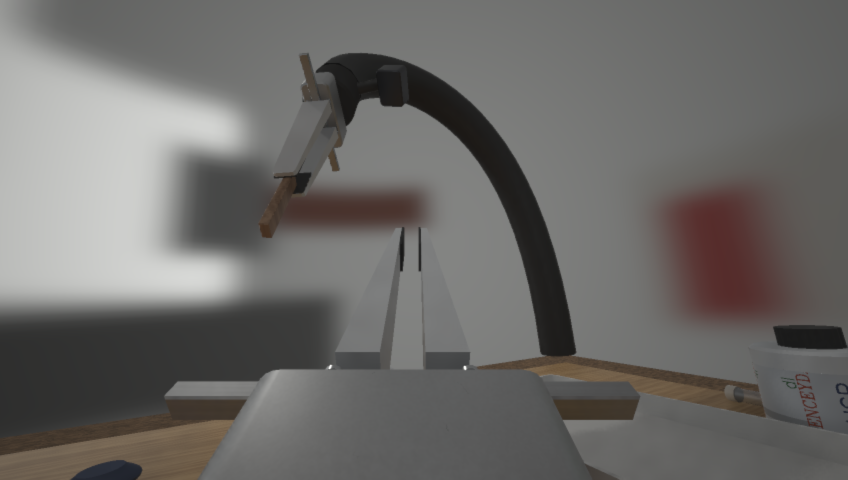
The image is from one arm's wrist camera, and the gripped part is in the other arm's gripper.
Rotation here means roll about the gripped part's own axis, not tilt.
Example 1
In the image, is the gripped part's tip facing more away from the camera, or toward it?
Toward

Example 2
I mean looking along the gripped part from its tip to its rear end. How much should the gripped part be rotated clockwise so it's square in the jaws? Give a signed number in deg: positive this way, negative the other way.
-12

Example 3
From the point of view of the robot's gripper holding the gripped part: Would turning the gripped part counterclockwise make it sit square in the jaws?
No

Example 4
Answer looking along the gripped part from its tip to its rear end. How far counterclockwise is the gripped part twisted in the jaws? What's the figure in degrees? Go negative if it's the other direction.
-12

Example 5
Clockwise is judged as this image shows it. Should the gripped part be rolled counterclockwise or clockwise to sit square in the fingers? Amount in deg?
Counterclockwise, 12°
